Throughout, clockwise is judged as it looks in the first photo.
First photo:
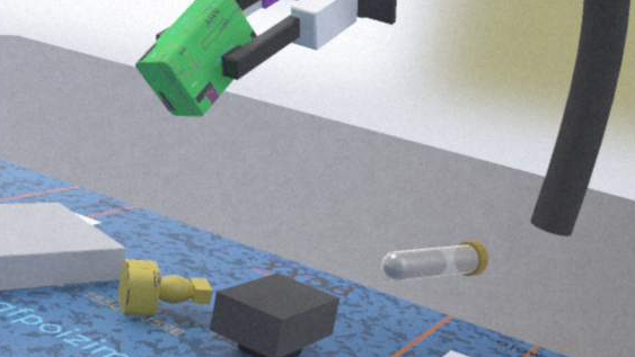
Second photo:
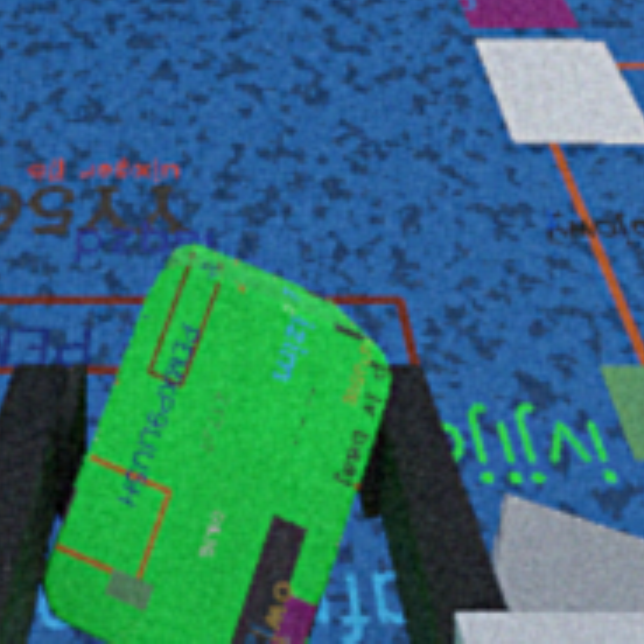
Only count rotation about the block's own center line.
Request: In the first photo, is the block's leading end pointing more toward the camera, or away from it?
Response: toward
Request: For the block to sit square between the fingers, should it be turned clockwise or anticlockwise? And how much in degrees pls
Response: 21.3 degrees clockwise
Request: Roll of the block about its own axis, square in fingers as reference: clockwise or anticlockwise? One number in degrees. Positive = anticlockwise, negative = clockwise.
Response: 21.3
